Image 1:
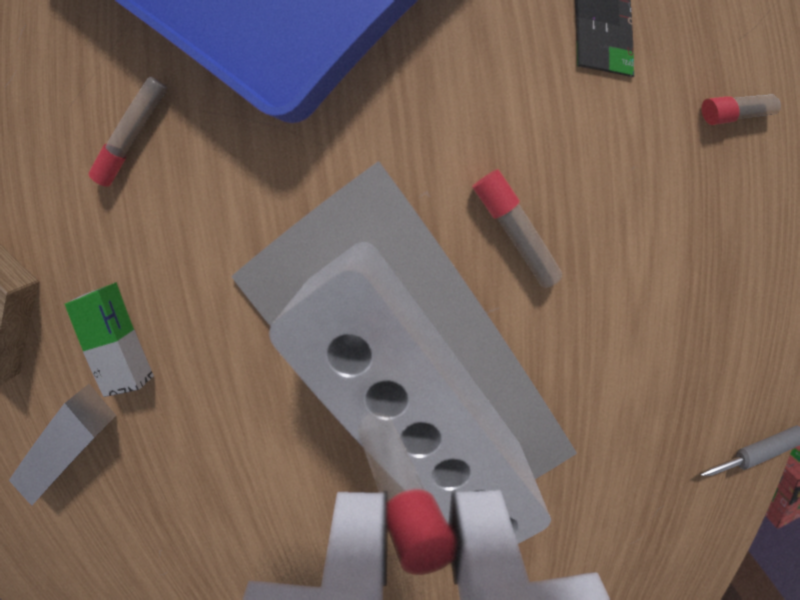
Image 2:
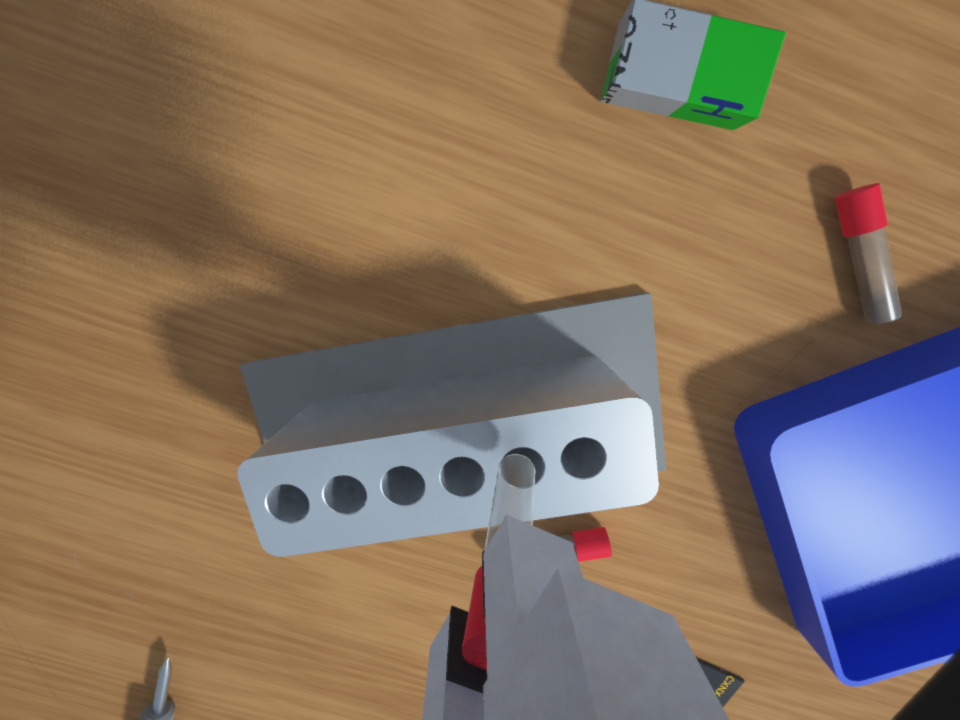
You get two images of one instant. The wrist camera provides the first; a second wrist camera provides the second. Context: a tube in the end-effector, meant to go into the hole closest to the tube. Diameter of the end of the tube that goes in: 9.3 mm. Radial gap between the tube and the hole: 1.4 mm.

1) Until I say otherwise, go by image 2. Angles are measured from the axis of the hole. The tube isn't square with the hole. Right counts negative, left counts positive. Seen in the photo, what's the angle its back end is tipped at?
10°
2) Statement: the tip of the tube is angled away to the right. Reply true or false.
true
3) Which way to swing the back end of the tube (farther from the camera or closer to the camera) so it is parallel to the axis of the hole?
Closer
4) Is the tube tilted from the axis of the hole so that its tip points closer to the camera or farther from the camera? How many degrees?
Closer, 12 degrees
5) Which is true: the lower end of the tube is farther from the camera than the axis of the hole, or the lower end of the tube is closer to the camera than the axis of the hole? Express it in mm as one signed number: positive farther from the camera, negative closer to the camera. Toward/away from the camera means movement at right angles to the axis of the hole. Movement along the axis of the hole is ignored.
-4.5
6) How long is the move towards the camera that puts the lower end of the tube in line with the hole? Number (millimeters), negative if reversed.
-4.5
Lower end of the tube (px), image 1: [375, 426]
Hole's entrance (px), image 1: [386, 400]
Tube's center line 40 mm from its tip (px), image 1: [421, 536]
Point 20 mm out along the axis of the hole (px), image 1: [384, 441]
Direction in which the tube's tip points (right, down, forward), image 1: [-0.27, -0.30, 0.92]
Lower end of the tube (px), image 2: [516, 467]
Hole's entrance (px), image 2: [522, 468]
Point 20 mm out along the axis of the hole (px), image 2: [529, 510]
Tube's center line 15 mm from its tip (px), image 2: [511, 512]
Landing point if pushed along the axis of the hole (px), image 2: [514, 453]
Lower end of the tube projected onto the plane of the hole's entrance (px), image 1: [376, 411]
